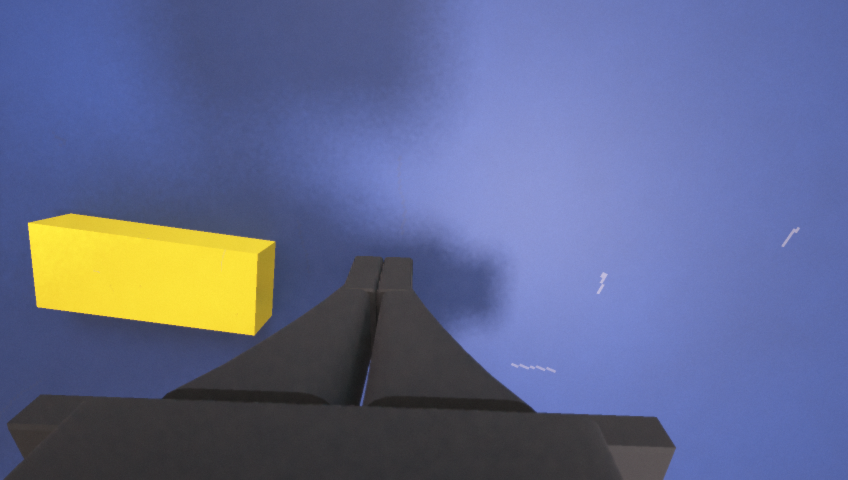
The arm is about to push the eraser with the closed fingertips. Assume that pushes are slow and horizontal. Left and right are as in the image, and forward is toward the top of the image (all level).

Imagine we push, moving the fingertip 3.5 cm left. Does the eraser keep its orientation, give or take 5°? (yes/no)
yes
